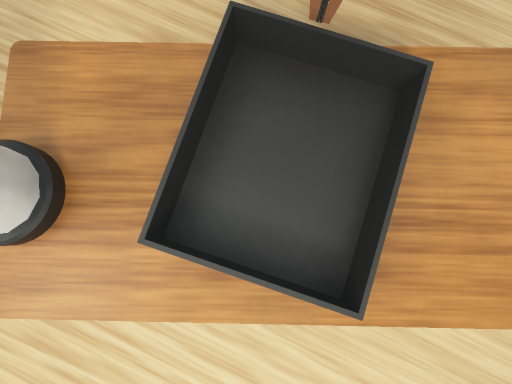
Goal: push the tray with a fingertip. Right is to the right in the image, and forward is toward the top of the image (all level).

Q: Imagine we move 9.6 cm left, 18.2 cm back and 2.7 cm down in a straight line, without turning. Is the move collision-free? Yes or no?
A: No
